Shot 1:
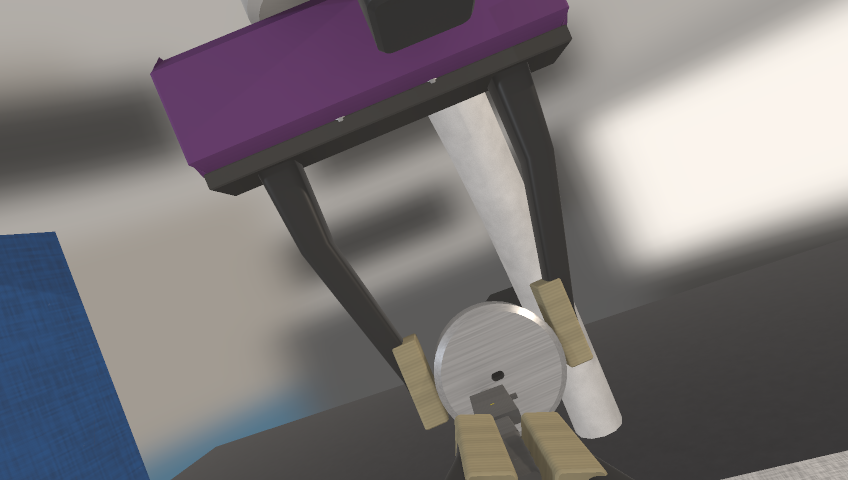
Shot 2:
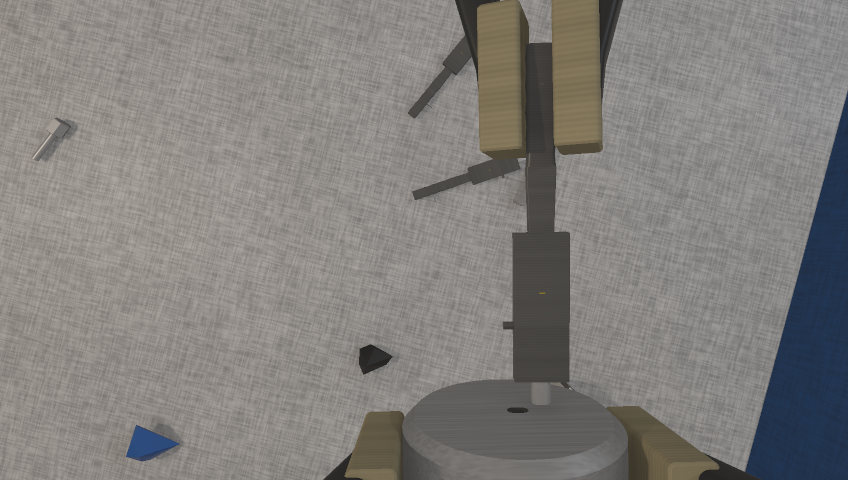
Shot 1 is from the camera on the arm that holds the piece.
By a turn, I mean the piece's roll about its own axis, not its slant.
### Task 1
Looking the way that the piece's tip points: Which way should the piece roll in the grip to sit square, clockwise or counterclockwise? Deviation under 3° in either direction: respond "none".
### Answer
Clockwise

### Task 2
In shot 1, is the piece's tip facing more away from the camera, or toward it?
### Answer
Away
